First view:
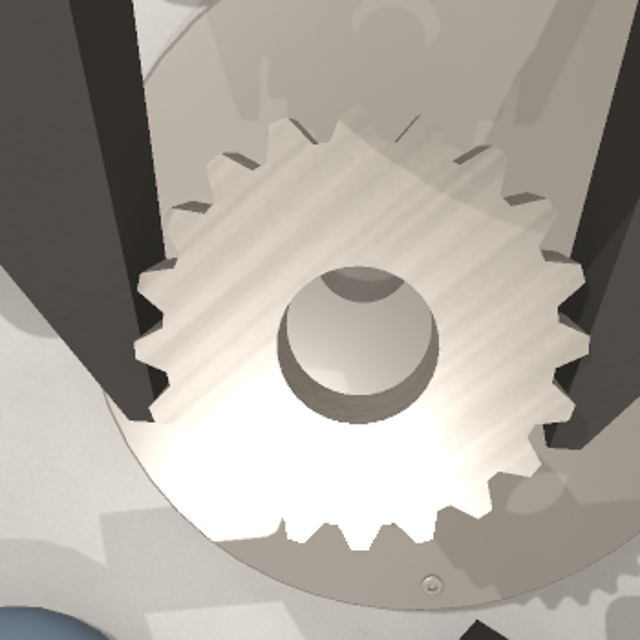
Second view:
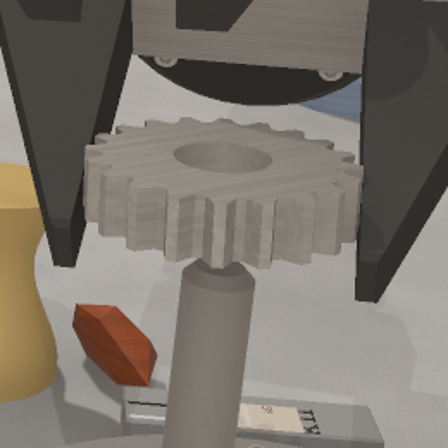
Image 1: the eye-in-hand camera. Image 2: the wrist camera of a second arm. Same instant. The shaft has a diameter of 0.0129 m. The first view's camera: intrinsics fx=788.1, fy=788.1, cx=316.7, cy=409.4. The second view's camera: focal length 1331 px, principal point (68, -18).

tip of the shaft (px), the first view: (365, 255)
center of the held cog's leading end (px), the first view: (358, 326)
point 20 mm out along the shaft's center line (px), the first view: (374, 281)
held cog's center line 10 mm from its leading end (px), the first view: (357, 347)
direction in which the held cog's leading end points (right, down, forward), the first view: [0.06, -0.32, 0.95]
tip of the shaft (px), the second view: (220, 266)
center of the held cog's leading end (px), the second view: (219, 214)
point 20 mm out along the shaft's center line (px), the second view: (233, 157)
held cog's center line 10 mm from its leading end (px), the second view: (222, 158)
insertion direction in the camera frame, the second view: [-0.09, 0.98, 0.19]
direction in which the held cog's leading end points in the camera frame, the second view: [-0.04, 0.98, 0.18]
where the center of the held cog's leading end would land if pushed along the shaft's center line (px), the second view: (211, 279)
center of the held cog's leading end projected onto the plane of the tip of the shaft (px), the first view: (355, 306)
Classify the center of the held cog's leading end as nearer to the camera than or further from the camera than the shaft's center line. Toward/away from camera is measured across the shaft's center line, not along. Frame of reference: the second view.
nearer
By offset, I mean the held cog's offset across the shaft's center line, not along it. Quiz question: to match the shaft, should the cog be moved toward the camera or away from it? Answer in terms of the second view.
Away from it
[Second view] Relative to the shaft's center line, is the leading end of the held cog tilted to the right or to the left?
right
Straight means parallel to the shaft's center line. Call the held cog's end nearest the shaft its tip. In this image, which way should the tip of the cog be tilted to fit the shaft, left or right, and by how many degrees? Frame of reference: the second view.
Left, 3 degrees
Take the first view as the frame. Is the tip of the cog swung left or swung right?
It's swung right.
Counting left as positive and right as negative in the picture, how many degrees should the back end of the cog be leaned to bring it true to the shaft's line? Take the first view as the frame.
-3°
